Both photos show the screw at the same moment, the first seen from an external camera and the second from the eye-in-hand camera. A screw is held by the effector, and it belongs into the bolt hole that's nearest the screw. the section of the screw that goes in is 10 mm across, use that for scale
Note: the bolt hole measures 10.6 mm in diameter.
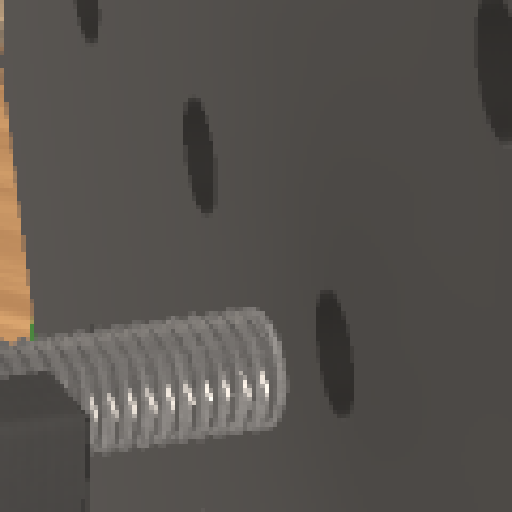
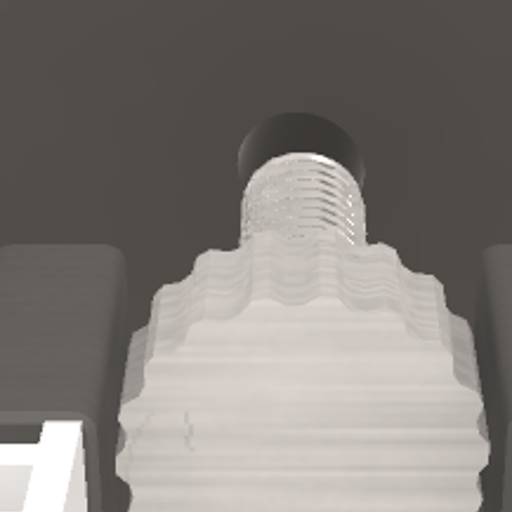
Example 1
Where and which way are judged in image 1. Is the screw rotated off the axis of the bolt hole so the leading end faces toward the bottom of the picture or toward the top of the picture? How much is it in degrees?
0.0°
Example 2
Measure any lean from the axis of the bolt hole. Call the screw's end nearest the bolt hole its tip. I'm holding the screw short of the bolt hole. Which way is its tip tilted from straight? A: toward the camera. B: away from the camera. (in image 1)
B
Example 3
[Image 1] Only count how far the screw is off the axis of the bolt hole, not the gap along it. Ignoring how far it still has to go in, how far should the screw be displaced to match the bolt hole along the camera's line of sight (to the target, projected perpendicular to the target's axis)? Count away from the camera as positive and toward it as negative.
+1 mm
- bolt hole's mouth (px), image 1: (334, 353)
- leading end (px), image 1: (263, 367)
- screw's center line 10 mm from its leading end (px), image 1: (146, 384)
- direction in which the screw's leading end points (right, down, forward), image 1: [0.91, -0.15, 0.38]
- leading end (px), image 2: (302, 205)
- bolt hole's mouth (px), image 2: (300, 169)
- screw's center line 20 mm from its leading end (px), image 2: (302, 329)
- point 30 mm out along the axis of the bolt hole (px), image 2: (239, 377)
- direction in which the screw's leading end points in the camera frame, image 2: [0.00, -0.51, 0.86]
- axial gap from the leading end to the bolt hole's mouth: 6 mm
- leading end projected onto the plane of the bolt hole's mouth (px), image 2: (313, 167)
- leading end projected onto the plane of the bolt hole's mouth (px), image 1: (338, 357)
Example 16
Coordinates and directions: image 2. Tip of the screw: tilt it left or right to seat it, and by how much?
Right by 6.9°
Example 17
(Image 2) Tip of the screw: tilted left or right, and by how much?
Left by 6.9°
